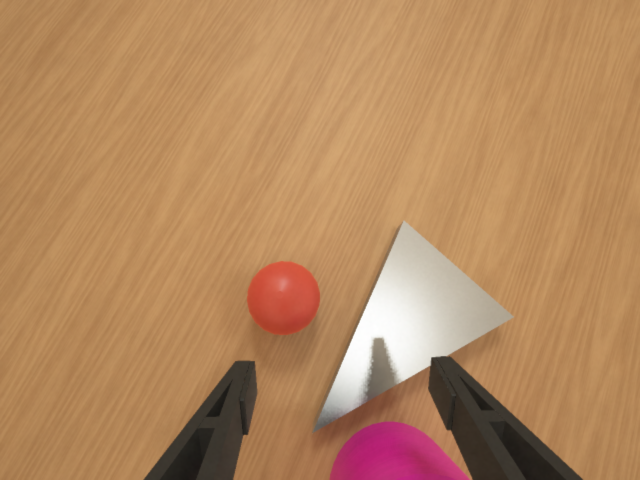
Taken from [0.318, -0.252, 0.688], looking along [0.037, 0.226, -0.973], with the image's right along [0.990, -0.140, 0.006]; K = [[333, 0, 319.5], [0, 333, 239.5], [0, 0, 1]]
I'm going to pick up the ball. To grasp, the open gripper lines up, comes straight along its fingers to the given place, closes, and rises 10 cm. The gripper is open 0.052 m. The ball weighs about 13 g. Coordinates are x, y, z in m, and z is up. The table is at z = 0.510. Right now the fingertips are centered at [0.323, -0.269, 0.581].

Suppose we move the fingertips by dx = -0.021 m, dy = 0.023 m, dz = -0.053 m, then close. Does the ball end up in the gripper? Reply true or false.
true

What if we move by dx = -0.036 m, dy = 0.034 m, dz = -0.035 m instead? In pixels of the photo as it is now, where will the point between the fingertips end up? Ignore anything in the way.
[240, 289]

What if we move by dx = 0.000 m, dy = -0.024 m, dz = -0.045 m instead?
[344, 418]
